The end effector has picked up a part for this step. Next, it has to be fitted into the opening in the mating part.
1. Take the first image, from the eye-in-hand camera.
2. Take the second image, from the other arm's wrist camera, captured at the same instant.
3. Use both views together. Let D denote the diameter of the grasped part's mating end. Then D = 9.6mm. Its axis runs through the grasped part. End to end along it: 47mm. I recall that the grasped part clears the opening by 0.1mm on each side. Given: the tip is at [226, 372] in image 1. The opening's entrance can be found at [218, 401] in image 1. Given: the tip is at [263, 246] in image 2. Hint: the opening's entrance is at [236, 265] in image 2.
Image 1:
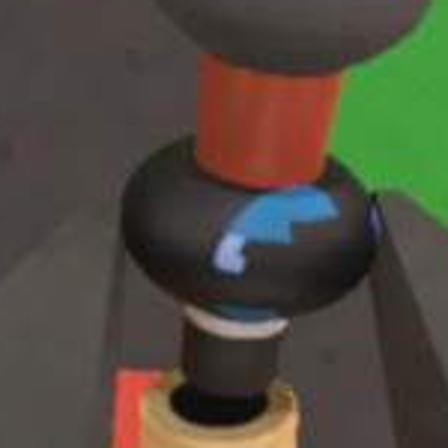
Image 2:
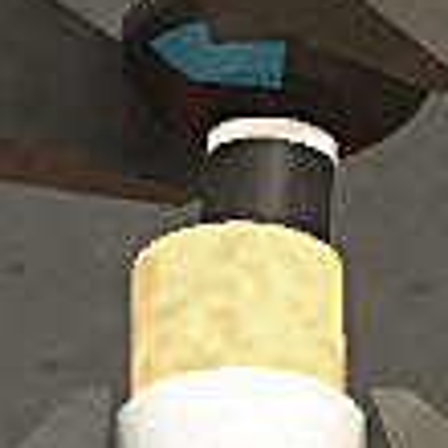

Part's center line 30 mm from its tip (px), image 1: [270, 81]
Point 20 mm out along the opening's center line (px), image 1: [221, 213]
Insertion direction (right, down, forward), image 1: [0.00, 0.90, 0.44]
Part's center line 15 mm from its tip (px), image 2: [279, 60]
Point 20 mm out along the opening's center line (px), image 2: [233, 24]
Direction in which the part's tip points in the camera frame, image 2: [-0.09, 0.96, -0.25]
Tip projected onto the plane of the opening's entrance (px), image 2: [263, 270]
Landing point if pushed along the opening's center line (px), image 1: [226, 390]
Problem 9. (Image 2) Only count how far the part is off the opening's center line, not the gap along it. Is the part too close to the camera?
No.
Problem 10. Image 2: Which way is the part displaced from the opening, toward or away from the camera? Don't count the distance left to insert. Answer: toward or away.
away
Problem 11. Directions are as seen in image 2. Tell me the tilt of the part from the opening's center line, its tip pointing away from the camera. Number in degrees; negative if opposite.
4
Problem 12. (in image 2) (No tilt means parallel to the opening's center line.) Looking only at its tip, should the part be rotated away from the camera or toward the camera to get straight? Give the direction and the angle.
Toward the camera, 4°
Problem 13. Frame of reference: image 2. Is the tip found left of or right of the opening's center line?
Right
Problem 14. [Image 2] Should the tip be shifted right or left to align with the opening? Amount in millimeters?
Left, 2.0 mm
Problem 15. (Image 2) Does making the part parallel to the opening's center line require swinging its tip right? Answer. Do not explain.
Yes
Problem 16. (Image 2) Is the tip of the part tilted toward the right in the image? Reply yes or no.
no
